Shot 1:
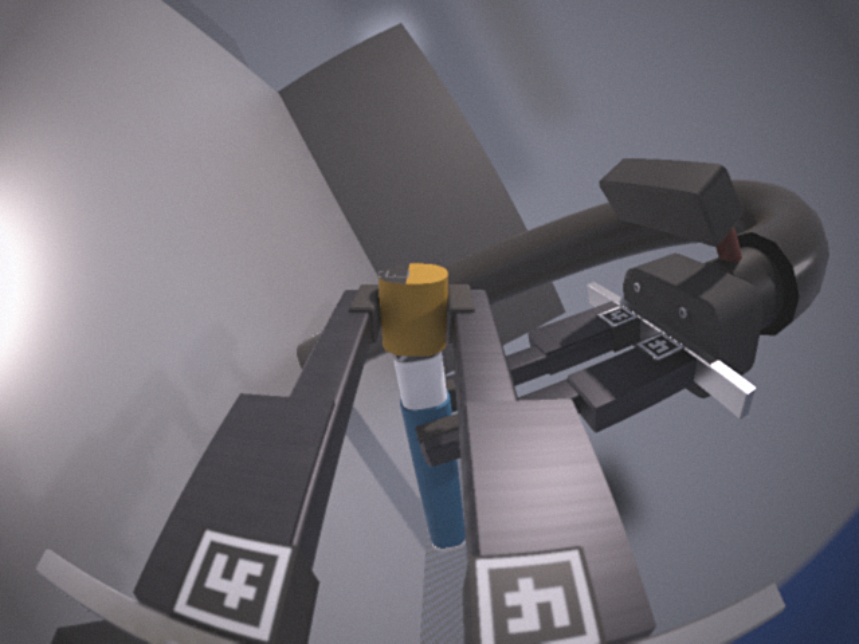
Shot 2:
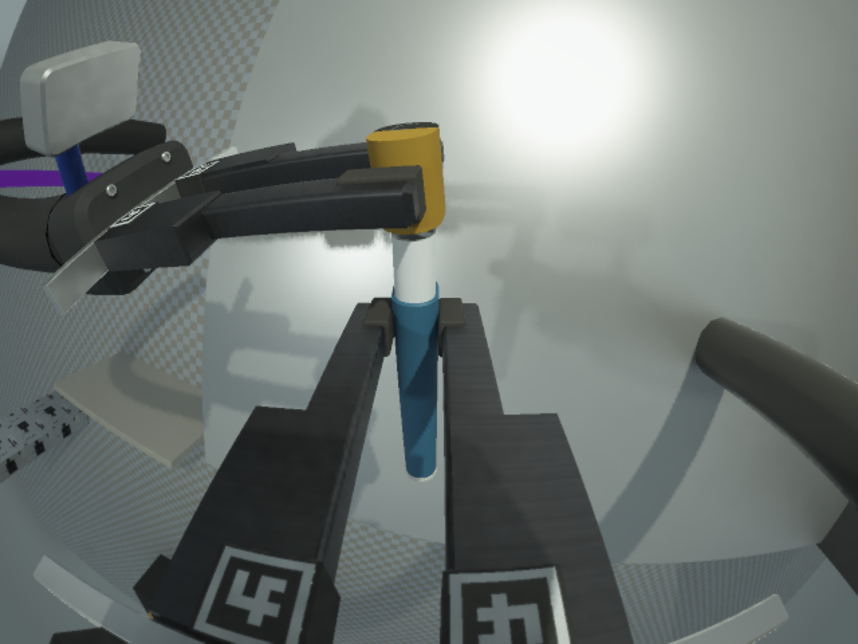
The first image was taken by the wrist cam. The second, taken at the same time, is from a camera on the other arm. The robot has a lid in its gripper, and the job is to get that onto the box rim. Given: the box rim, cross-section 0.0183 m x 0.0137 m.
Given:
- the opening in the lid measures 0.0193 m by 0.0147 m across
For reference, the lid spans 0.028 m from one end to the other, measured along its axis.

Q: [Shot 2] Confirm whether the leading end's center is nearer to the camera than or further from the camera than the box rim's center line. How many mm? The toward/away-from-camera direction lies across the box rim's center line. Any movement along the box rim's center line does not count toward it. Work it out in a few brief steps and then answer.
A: Shot 2: leading end at [414, 217], box rim at [414, 230]
Shot 1: leading end at [414, 342], box rim at [417, 352]
Let g be the gap along the axis, d the offset away from shot 2's camera, and s the offset to the right in shot 2
s ≈ 0.1 mm
In shot 2 it looks 4.1 mm out along the axis: 0.93 g + 0.36 d = 4.1
In shot 1 it looks -0.3 mm across the axis (right is positive): -0.99 d - 0.1 s = -0.3
Solving: g = 4.3 mm, d = 0.3 mm
Final answer: further, 0.3 mm
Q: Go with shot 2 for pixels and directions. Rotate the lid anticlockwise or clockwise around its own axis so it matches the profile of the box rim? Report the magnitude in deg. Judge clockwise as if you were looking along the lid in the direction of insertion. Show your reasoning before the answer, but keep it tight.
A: Across its leading end, its midline runs from [384, 217] to [444, 216]
Matched to the box rim, that would run from [383, 219] to [444, 214]
So it's rolled about 9° clockwise
Final answer: anticlockwise, 9°
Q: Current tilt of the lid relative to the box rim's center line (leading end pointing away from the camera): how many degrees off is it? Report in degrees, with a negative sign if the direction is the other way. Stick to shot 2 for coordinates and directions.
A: 6
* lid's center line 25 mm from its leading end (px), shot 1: [413, 280]
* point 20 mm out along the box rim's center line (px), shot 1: [409, 303]
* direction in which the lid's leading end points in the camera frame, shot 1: [0.00, 0.88, 0.47]
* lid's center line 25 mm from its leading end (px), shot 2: [404, 139]
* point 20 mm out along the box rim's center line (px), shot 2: [412, 167]
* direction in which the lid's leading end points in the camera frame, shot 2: [0.09, 0.75, 0.66]
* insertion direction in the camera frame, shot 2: [0.00, 0.82, 0.58]
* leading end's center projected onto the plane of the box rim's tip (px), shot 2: [414, 229]
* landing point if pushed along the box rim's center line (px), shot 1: [416, 352]
